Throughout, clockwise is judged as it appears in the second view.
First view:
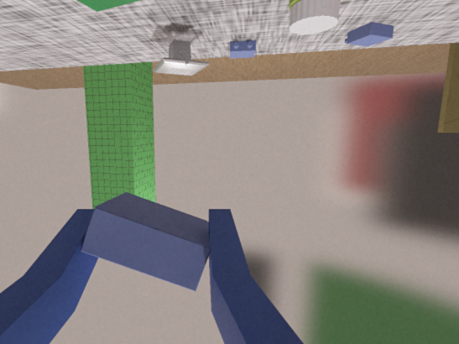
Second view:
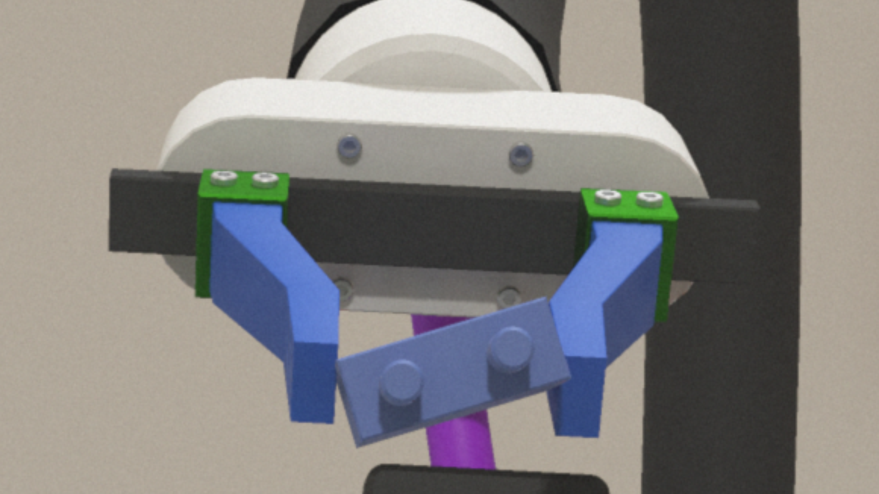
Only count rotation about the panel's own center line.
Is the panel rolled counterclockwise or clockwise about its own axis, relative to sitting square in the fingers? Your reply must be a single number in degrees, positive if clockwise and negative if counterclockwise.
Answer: -19.7
